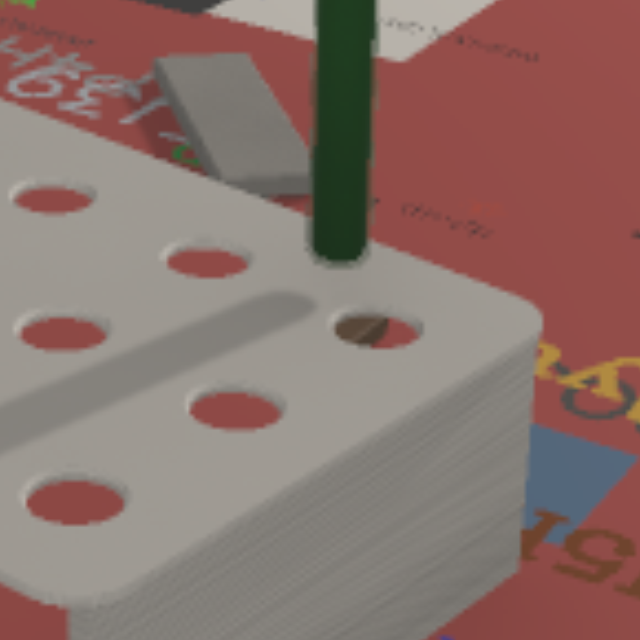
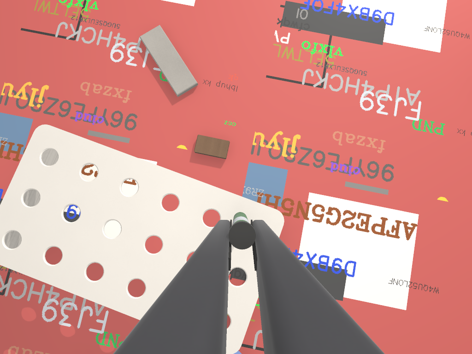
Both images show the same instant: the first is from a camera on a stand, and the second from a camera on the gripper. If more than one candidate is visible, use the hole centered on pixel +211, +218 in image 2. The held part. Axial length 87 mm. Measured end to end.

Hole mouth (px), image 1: (207, 257)
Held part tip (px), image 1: (338, 254)
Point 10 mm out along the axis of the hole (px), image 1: (210, 191)
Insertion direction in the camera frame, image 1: [-0.05, 0.96, 0.27]
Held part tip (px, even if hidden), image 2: (240, 218)
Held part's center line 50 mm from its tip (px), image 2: (241, 226)
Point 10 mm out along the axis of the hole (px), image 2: (210, 218)
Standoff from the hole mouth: 4 mm
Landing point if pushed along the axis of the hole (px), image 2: (240, 218)
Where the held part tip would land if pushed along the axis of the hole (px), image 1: (336, 283)
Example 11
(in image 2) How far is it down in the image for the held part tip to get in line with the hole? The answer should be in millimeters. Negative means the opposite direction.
0
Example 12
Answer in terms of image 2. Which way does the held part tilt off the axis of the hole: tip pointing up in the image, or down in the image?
Up
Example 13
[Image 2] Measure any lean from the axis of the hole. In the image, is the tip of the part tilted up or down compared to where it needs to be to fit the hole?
up
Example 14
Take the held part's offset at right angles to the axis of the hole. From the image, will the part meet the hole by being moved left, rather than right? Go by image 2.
Yes
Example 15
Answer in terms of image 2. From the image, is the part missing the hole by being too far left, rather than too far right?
No
